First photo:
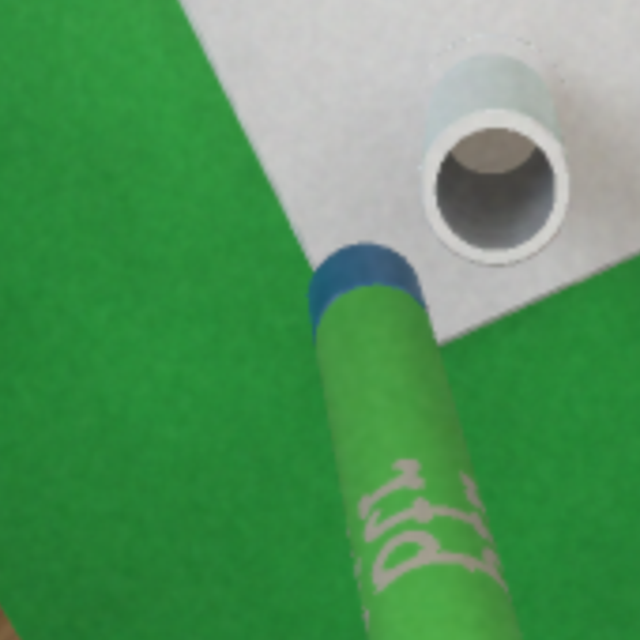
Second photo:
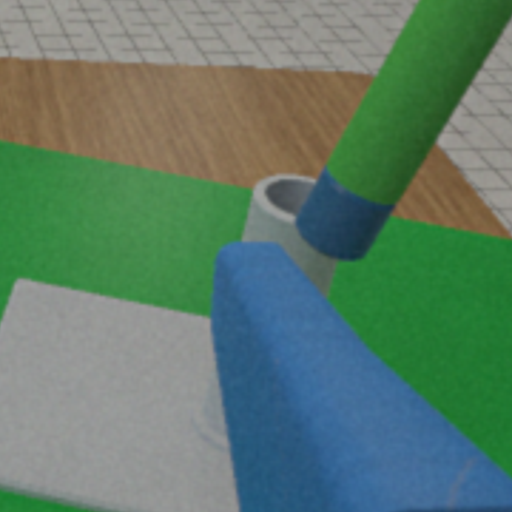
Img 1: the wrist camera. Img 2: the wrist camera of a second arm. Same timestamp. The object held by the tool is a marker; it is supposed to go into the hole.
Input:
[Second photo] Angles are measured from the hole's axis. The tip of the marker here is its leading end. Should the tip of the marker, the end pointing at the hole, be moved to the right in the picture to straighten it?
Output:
Yes
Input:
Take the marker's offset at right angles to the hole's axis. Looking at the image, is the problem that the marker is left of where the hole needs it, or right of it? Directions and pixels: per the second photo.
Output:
It's right of it.
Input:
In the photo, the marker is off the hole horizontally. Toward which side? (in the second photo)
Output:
The right side
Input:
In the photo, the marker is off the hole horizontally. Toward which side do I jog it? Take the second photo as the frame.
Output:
The left side
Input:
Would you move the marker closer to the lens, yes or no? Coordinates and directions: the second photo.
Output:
No
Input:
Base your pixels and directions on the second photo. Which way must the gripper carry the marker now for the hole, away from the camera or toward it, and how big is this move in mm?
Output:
Away from the camera, 15.6 mm.
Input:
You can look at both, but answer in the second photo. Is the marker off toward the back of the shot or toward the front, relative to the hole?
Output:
Toward the front
